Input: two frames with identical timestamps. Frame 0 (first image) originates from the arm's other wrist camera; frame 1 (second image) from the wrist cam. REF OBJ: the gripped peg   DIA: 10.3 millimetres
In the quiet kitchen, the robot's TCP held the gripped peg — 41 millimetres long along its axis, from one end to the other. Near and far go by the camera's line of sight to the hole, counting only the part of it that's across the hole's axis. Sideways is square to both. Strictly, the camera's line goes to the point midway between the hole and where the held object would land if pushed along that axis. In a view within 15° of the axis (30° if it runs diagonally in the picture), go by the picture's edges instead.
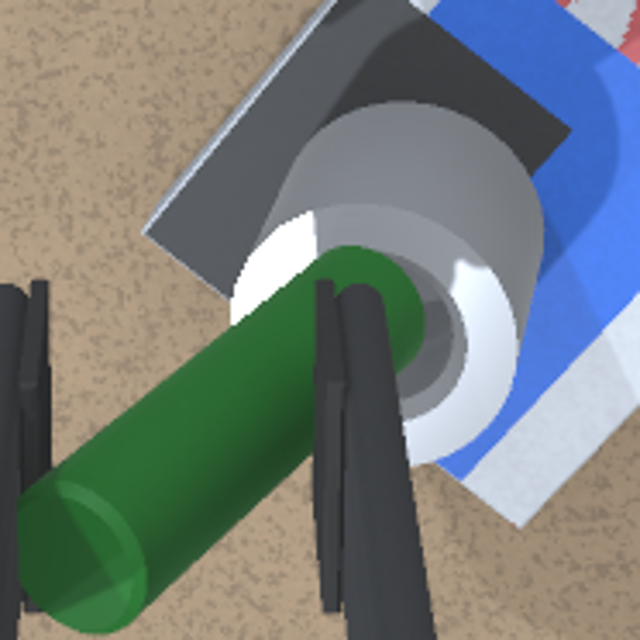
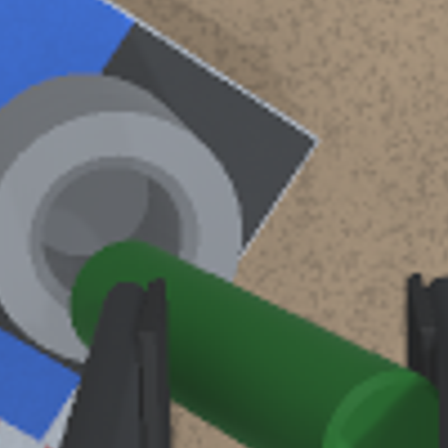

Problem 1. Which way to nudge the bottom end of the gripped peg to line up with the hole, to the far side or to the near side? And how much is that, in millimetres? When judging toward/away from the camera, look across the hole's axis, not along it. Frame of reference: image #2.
3.7 mm to the near side
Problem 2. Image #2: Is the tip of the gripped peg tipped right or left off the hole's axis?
Left
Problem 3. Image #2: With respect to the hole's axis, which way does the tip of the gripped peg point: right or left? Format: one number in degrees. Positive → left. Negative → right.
15
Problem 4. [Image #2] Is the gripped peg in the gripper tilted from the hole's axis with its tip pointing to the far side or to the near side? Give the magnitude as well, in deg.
9° to the near side
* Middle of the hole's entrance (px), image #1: (372, 337)
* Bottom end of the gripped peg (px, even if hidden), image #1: (366, 307)
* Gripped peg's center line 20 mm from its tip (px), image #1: (237, 419)
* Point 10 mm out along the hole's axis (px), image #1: (350, 400)
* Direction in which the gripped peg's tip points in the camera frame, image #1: [0.50, -0.25, 0.83]
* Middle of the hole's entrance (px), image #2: (114, 240)
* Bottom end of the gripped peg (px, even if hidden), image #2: (121, 297)
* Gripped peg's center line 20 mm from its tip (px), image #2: (237, 361)
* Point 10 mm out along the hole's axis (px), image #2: (133, 269)
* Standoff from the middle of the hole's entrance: 3.3 mm
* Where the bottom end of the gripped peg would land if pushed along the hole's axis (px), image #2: (115, 287)
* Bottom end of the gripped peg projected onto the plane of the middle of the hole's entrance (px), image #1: (374, 287)
